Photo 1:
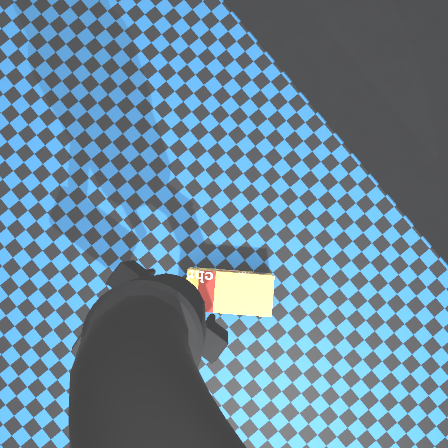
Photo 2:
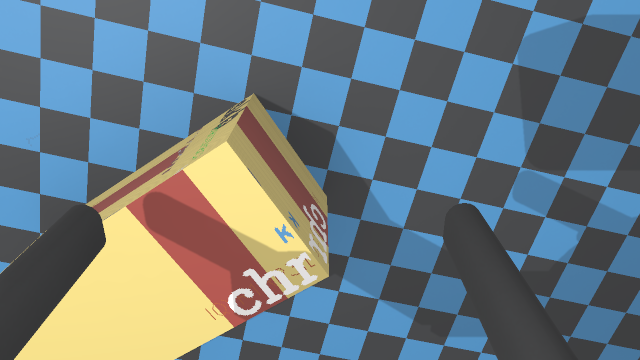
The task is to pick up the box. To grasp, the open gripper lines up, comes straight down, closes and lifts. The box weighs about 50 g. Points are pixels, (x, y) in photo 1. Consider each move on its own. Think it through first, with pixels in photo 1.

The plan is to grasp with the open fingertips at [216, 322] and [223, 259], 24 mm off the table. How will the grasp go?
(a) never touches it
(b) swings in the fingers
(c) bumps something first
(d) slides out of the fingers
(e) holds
Way in: clear.
The fingers overlap it by 25 mm from their tips.
Width at the pads: 43 mm
Once gripped, the pads press on it head-on.
Weight: about 50 g
Center of mass: [229, 290], 10 mm horizontally from the middle of where it's gripped
The pads can hold that.
Answer: e

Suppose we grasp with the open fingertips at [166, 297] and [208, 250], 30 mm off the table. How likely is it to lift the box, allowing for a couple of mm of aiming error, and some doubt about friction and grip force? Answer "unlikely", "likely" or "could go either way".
Way in: clear.
The fingers overlap it by 18 mm from their tips.
They meet a corner or a slope.
That's too steep for friction to hold.
Answer: unlikely
